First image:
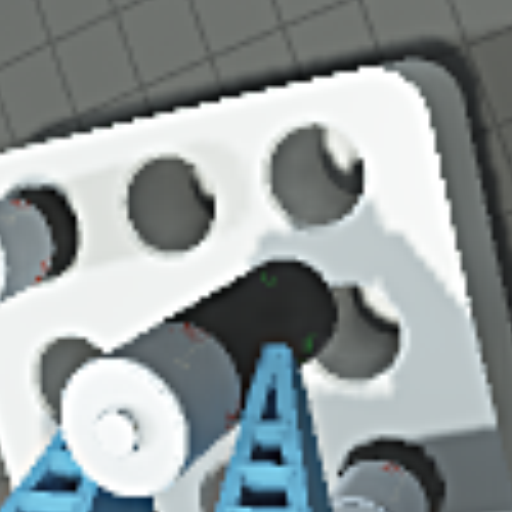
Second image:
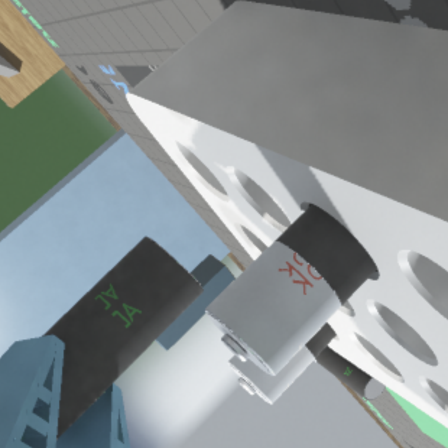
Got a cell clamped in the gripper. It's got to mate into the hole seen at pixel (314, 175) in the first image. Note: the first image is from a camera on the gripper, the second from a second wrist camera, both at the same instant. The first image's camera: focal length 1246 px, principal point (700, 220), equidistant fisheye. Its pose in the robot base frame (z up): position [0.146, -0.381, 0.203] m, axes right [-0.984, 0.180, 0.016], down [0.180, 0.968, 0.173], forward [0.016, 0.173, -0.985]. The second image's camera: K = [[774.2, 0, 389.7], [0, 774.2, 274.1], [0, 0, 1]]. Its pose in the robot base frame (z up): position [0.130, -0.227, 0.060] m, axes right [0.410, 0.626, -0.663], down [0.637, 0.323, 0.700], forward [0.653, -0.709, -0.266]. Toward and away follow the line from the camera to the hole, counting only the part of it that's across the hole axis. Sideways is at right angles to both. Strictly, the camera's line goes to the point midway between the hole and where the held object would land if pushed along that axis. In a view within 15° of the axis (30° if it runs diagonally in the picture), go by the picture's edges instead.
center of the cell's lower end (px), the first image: (288, 309)
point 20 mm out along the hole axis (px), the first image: (271, 197)
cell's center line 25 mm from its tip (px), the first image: (216, 360)
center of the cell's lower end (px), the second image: (176, 262)
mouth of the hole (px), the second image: (199, 170)
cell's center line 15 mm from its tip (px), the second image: (115, 323)
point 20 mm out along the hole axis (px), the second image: (123, 239)
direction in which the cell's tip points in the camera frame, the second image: [0.66, -0.72, 0.23]
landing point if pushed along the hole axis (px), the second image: (243, 198)
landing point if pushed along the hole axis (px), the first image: (323, 281)
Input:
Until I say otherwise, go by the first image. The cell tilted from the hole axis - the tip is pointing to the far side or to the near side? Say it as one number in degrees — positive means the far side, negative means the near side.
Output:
-2
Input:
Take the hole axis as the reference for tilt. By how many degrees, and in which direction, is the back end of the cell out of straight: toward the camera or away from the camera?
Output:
2°, away from the camera
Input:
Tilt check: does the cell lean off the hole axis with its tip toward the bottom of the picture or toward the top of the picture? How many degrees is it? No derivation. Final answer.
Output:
1° down
